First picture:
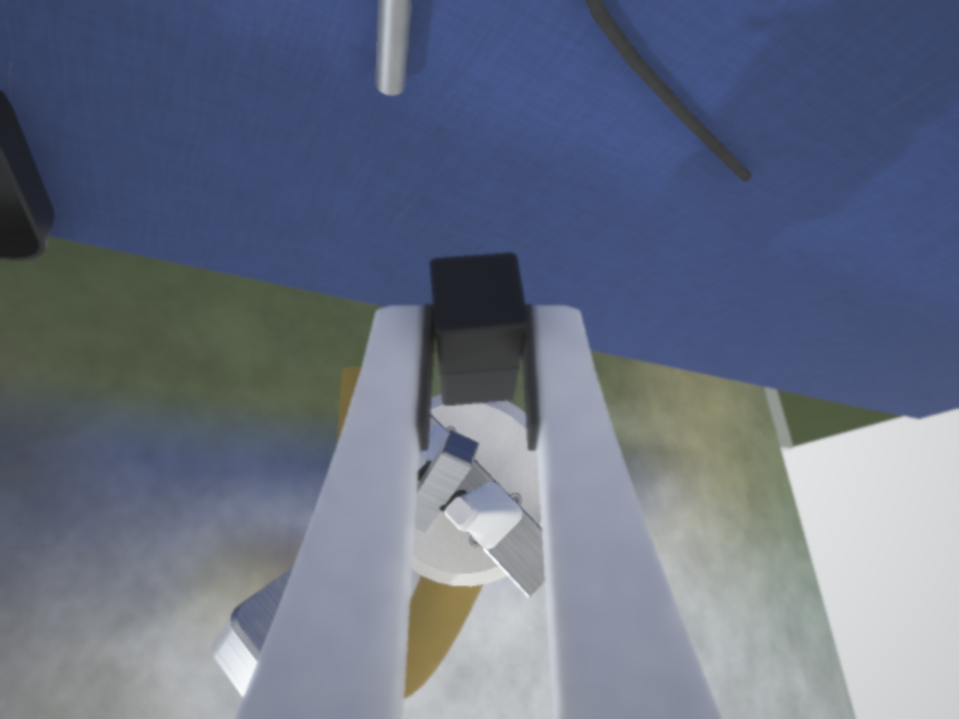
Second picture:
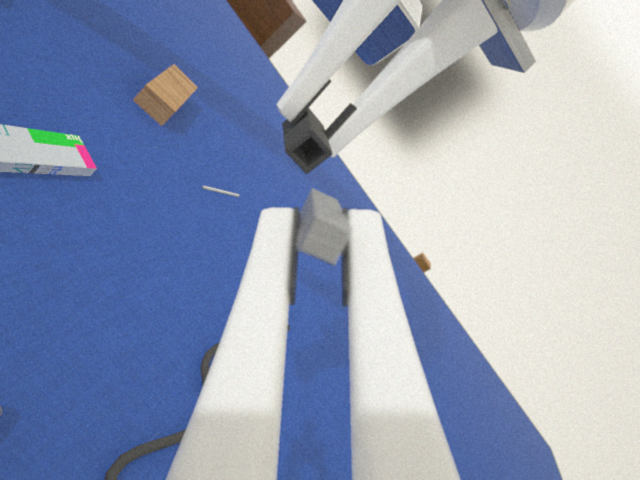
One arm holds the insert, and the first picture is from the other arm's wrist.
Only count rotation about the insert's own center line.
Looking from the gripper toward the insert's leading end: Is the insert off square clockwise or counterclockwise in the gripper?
Clockwise
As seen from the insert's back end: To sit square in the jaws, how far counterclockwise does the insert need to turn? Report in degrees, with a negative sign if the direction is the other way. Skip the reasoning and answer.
24
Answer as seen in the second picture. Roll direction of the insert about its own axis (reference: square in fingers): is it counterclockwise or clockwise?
Clockwise
